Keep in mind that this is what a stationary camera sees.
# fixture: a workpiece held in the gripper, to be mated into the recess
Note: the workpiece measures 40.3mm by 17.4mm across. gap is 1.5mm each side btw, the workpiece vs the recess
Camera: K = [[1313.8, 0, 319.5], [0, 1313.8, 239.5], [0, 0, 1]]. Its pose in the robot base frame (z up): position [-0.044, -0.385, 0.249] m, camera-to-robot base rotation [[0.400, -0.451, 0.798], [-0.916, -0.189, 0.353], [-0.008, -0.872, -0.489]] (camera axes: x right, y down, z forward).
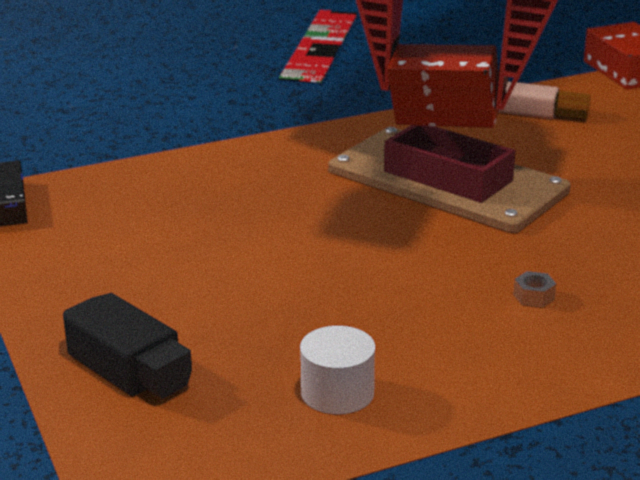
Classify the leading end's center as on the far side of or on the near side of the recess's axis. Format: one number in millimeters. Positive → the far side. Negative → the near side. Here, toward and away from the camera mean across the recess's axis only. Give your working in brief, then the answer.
Leading end at (448, 114), recess at (449, 145)
Gap along the axis ≈ 11.9 mm
Pushed straight in, it lands at (447, 140)
Its miss has a component of 4.5 px to the far side
Scale that way ≈ 1.03 px/mm
Offset = 4.5 / 1.03 = 4.4 mm
=> 4.4
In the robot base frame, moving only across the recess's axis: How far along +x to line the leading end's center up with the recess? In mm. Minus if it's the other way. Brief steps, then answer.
Move right ≈ 0.9 mm, along [0.30, -0.95, 0.00]
Move to the far side ≈ -4.4 mm, along [0.95, 0.30, 0.00]
x: 0.9 × 0.3 + -4.4 × 0.95 = -3.9 mm
=> -3.9
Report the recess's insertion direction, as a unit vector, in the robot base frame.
[0.00, 0.00, -1.00]
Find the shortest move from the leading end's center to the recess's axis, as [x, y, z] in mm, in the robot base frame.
[-3.9, -2.2, 0.0]
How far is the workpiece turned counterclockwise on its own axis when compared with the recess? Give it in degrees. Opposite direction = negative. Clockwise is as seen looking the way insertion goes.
20
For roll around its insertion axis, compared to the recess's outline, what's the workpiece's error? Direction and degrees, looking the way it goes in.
Counterclockwise 20°
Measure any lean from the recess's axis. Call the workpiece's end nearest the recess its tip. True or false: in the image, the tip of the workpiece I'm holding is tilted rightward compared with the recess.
True
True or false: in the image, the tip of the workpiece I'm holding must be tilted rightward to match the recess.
False
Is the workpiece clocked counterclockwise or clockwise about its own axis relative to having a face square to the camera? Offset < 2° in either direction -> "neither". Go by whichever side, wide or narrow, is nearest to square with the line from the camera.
clockwise
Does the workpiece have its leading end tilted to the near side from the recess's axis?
no
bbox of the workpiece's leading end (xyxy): [395, 100, 501, 128]
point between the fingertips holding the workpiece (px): (444, 94)
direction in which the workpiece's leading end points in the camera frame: [0.16, 0.75, 0.64]
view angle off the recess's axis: 65°
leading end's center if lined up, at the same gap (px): (450, 118)
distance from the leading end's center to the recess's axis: 4.4 mm
